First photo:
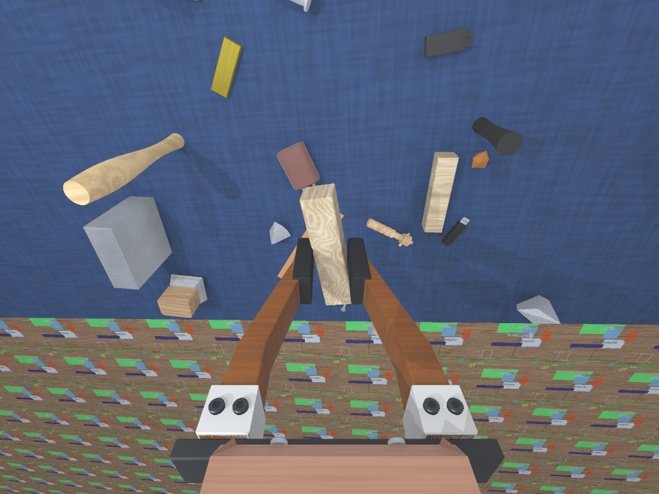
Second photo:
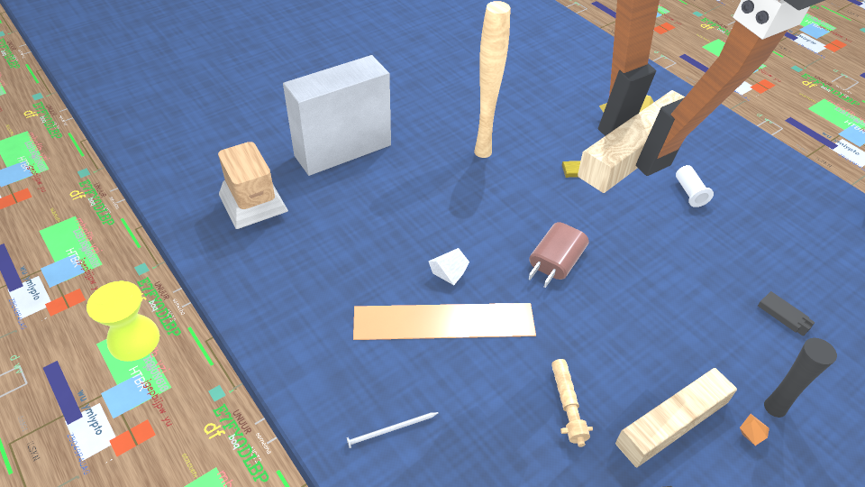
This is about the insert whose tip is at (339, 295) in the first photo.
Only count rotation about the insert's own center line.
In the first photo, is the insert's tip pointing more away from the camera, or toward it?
Away
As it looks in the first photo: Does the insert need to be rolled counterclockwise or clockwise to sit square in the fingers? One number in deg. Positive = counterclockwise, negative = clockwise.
6
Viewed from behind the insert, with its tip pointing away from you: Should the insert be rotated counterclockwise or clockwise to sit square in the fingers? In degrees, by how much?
Counterclockwise, 6 degrees
